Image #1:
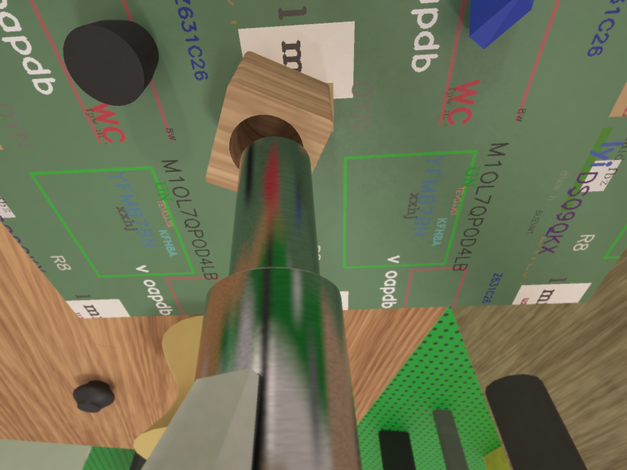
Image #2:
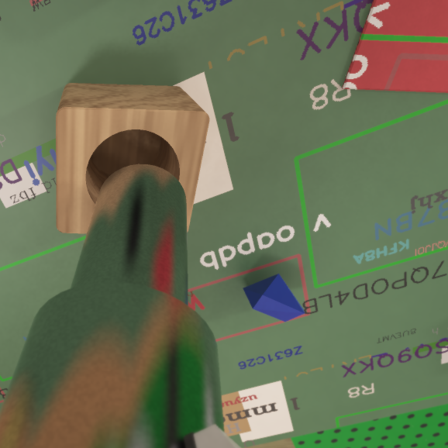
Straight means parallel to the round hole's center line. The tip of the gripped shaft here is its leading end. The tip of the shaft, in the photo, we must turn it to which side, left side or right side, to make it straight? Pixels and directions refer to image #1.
right
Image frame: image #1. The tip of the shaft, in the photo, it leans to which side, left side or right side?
left
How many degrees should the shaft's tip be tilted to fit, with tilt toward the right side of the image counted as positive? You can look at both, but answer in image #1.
6°
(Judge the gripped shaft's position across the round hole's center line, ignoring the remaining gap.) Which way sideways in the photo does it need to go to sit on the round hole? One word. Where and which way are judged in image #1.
left
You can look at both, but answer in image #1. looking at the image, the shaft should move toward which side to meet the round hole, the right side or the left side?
the left side
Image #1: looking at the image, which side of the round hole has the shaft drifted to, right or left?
right
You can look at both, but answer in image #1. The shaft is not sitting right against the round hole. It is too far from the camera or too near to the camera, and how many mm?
Too near to the camera, by 1 mm.
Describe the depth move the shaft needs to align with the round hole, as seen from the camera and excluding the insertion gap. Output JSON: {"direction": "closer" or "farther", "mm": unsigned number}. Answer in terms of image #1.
{"direction": "farther", "mm": 1}
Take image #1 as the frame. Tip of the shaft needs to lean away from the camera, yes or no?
Yes
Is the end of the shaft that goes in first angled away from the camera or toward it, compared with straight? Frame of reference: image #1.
toward
